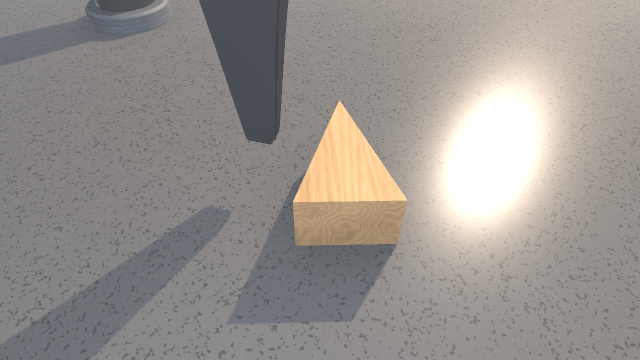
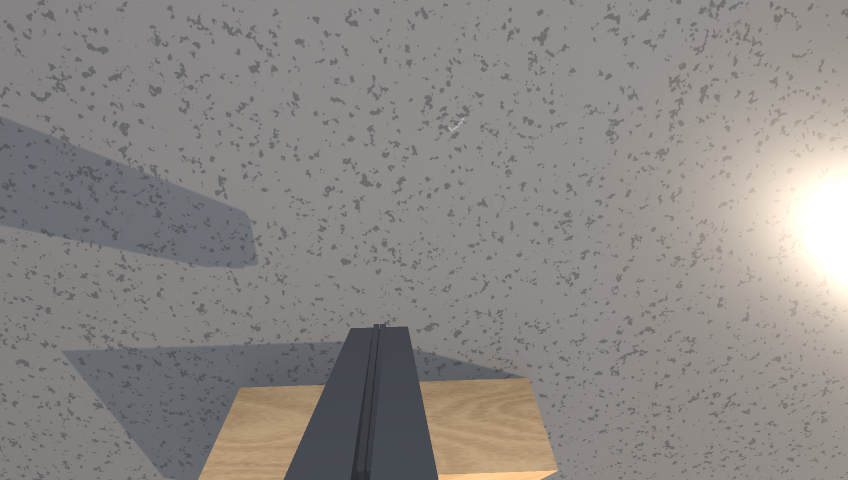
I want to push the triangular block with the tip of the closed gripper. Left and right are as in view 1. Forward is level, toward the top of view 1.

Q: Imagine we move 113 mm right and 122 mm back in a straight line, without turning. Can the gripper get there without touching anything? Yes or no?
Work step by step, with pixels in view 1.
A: Path of the gripper's tip: (263, 137) to (501, 319)
Height above the table: 32 mm to 32 mm
After 34 mm, a finger hits the triangular block at (311, 162).
Answer: No
